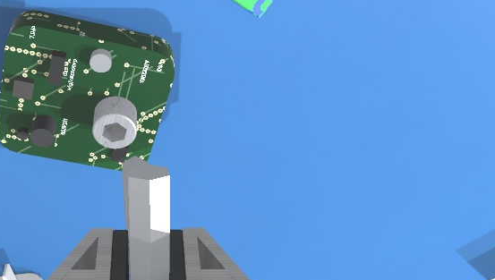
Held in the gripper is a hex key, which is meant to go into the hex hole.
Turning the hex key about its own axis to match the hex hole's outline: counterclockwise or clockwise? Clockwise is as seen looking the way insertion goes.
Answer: clockwise
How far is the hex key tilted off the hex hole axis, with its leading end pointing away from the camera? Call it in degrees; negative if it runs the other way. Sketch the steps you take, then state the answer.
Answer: If it were straight, the hex key would be seen about 41° from end-on
It's seen about 20° from end-on
Its tail end leans 41 - 20 = 21° toward the camera, so its leading end points away from the camera
Answer: 21
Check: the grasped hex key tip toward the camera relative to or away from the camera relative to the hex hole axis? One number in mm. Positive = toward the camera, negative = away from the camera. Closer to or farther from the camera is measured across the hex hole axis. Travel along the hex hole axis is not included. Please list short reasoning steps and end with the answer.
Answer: Leading end at [135, 169], hex hole at [114, 132]
Gap along the axis ≈ 36.2 mm
Pushed straight in, it lands at [137, 83]
Its miss has a component of 50.5 px toward the camera
Scale that way ≈ 2.85 px/mm
Offset = 50.5 / 2.85 = 17.7 mm
Answer: 17.7
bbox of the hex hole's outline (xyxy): [102, 122, 126, 142]
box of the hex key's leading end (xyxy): [123, 157, 146, 180]
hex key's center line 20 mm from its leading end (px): [139, 203]
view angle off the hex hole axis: 38°
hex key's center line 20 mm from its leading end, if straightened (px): [133, 233]
